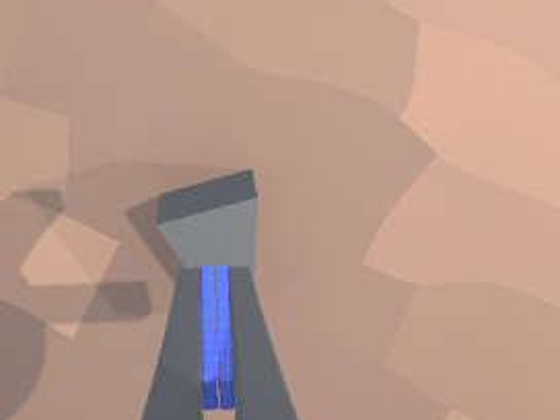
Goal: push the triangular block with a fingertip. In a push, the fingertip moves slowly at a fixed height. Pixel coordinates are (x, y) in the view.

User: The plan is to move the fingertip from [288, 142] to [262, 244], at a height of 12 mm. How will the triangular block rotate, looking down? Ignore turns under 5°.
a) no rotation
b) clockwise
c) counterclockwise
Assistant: a
